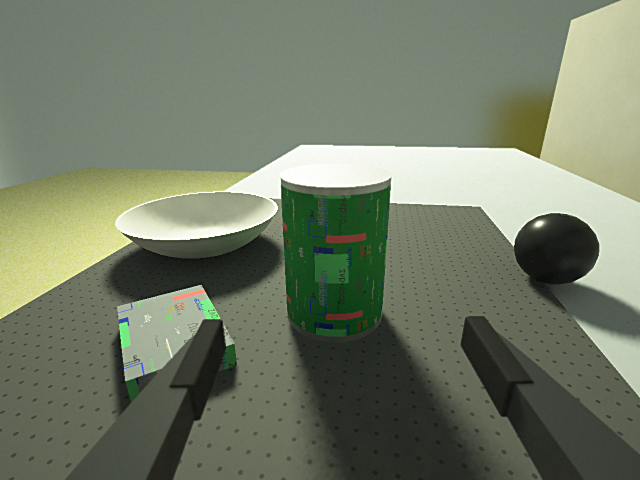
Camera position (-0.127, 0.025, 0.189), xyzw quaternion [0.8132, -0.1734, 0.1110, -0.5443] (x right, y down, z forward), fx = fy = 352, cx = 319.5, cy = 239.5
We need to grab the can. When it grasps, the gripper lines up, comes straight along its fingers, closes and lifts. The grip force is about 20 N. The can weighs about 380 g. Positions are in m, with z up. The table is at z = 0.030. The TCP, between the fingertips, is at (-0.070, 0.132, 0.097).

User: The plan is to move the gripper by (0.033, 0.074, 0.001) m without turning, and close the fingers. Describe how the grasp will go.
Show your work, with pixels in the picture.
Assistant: Open fingertips: (258, 251) and (415, 250)
Their height above the table: 0.068 m
Way in: clear.
The fingers overlap it by 0.003 m from their tips.
They meet a corner or a slope.
That's too steep for friction to hold.
Answer: It slips out as the fingers close.

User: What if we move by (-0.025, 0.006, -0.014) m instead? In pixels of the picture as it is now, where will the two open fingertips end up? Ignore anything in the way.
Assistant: (165, 369) and (401, 366)

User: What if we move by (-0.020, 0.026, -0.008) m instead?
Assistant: (174, 328) and (385, 325)

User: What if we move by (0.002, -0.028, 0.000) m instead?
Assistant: (244, 379) and (526, 375)

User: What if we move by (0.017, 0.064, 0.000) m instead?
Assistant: (235, 263) and (403, 262)

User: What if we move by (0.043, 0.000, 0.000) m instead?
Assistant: (320, 309) and (533, 307)

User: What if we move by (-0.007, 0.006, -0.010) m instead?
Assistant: (209, 349) and (437, 346)

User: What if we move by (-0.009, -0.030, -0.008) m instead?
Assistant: (215, 409) and (504, 406)

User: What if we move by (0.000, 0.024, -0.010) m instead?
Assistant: (218, 322) and (422, 319)
